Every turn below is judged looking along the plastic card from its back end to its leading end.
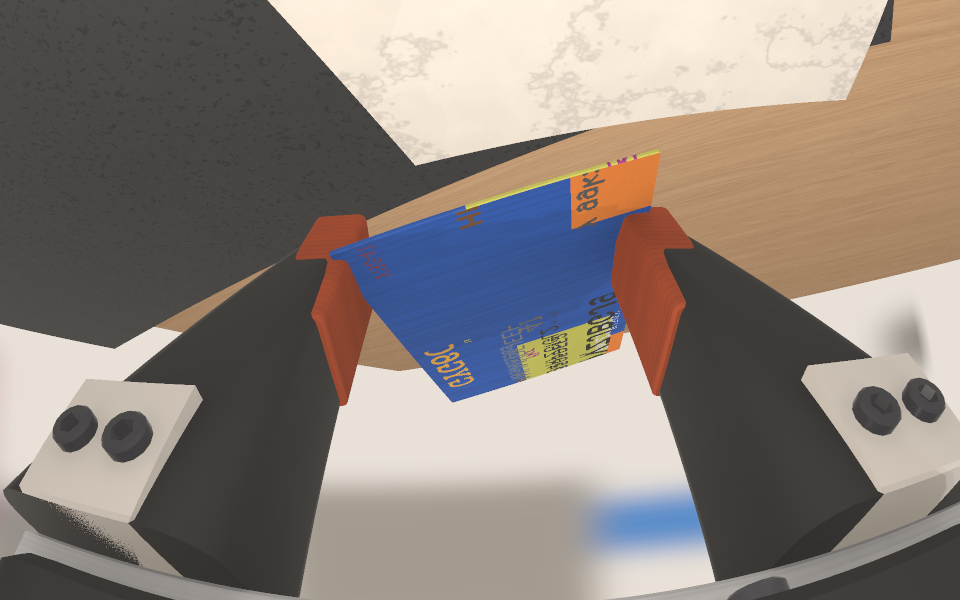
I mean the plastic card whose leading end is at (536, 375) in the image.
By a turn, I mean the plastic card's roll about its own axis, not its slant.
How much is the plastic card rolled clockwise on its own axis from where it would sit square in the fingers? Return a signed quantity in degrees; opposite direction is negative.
-14
